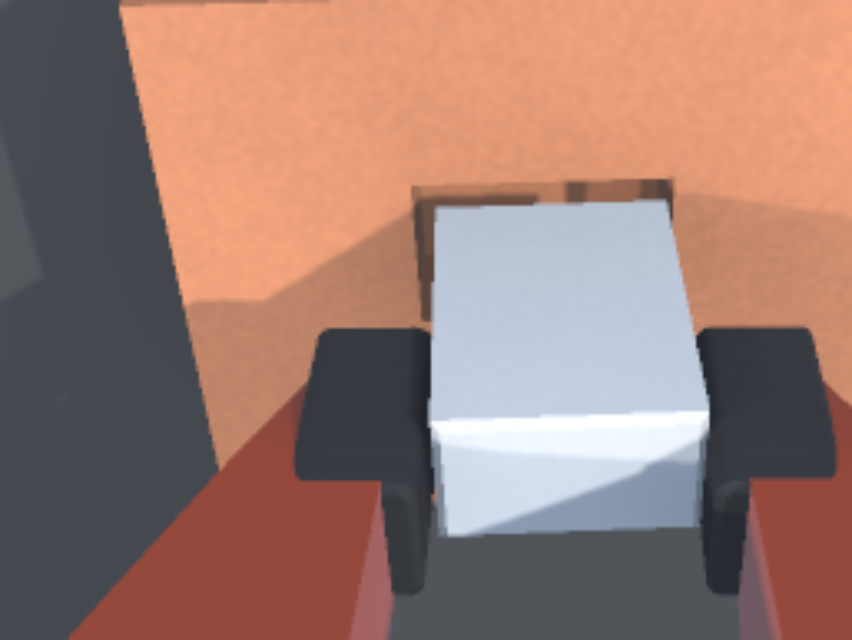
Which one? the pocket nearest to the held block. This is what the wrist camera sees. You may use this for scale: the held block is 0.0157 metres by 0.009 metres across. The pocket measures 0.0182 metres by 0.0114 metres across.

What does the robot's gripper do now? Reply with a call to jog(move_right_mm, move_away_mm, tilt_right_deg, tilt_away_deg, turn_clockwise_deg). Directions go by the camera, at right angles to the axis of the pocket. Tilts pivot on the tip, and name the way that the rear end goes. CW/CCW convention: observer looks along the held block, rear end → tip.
jog(-0.5, 0.5, 0, 0, 0)
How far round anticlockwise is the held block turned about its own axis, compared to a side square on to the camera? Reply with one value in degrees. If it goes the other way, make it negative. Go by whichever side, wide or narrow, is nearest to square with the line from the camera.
-4
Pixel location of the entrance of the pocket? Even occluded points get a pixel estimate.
(544, 252)
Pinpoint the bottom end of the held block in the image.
(551, 255)
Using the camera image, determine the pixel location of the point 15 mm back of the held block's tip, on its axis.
(562, 387)
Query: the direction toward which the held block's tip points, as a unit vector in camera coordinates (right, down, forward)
[-0.04, -0.66, 0.75]
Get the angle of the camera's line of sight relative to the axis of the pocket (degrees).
33
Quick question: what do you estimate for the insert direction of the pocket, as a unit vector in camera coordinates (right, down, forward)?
[-0.04, -0.65, 0.76]
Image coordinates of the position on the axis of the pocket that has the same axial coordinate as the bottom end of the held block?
(544, 261)
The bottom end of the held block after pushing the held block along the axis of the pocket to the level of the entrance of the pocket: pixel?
(550, 246)
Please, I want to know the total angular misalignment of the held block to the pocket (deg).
0
